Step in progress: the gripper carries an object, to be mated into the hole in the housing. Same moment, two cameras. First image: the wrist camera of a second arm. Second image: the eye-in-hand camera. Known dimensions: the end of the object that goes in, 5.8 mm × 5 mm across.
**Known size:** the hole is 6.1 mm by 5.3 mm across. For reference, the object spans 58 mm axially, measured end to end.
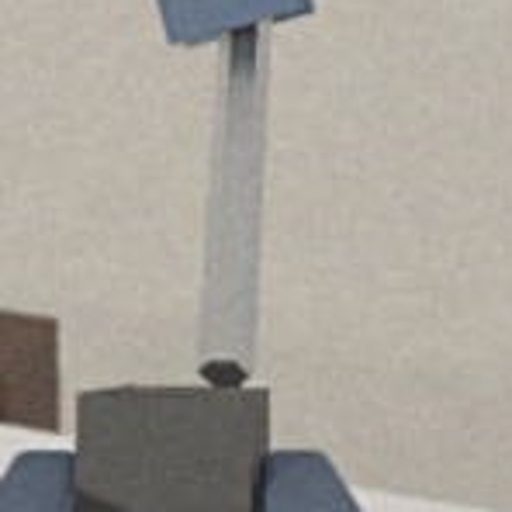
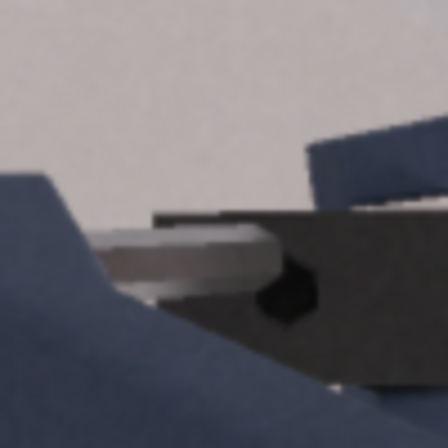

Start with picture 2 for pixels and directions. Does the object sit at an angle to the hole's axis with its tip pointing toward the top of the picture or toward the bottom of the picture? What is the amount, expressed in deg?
Up, 1 deg
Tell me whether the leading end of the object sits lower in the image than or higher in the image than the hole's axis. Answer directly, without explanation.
Higher
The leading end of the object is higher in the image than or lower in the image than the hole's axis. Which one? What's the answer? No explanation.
Higher
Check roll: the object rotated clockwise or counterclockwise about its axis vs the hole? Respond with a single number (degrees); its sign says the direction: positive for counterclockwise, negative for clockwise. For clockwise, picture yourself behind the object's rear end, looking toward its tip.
3
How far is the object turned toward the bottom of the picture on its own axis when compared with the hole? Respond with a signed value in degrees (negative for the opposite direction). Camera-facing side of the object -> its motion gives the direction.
-3
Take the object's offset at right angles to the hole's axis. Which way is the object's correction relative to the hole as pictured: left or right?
Right
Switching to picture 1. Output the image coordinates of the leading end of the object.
(225, 376)
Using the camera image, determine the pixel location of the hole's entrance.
(190, 389)
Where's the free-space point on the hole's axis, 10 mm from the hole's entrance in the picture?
(193, 285)
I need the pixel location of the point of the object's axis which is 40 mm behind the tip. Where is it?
(243, 59)
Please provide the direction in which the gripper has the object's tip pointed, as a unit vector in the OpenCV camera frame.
[-0.07, 0.86, -0.50]
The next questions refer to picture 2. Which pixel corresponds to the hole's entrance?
(286, 292)
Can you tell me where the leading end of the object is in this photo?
(258, 257)
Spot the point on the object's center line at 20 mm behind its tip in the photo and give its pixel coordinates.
(131, 264)
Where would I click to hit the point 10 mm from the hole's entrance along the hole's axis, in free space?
(289, 296)
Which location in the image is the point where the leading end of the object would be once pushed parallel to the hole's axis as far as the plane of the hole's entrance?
(258, 257)
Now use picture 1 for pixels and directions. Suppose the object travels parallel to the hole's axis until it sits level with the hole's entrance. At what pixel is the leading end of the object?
(224, 389)
